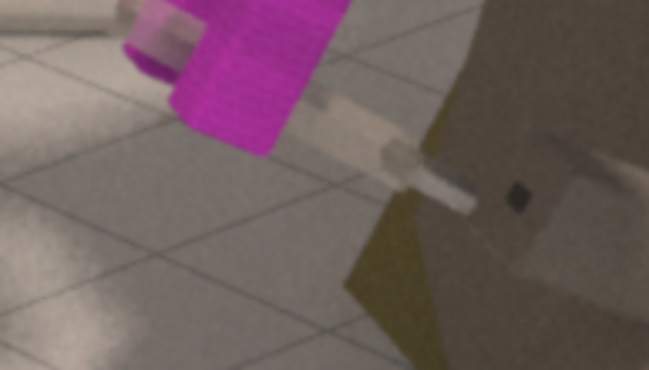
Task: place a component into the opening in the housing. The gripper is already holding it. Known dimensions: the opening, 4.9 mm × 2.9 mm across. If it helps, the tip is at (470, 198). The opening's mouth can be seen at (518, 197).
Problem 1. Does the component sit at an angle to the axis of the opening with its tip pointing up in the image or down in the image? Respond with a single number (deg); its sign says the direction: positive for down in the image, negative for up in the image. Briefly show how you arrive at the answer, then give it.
Tip at (470, 198)
30 mm back along its center line: (242, 74)
If it were straight, that would be at (242, 107)
The difference has a component of 30.8 px up in the image
At about 9.11 px/mm, that's 30.8 / 9.11 = 3.4 mm
Its rear end leans asin(3.4 / 30) = 7° that way, so its tip points down in the image
Answer: 7
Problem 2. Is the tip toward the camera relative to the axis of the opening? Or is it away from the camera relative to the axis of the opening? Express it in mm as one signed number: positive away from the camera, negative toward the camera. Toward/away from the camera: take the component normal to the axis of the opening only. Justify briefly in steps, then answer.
Tip at (470, 198), opening at (518, 197)
Gap along the axis ≈ 5.1 mm
Pushed straight in, it lands at (508, 213)
Its miss has a component of 2.7 px away from the camera
Scale that way ≈ 4.61 px/mm
Offset = 2.7 / 4.61 = 0.6 mm
Answer: 0.6
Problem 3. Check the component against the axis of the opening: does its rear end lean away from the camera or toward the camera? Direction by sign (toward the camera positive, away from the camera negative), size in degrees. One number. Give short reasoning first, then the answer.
If it were straight, the component would be seen about 61° from end-on
It's seen about 69° from end-on
Its rear end leans 69 - 61 = 8° away from the camera, so its tip points toward the camera
Answer: -8
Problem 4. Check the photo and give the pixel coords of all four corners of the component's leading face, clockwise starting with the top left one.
(475, 179), (480, 200), (465, 218), (461, 196)
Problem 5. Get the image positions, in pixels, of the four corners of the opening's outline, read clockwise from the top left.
(516, 177), (533, 194), (520, 217), (503, 200)
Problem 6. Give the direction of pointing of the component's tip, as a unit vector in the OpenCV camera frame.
[0.88, 0.46, 0.14]
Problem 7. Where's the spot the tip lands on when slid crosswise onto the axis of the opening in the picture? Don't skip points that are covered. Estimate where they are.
(480, 182)
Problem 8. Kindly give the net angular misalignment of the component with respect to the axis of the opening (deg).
10°
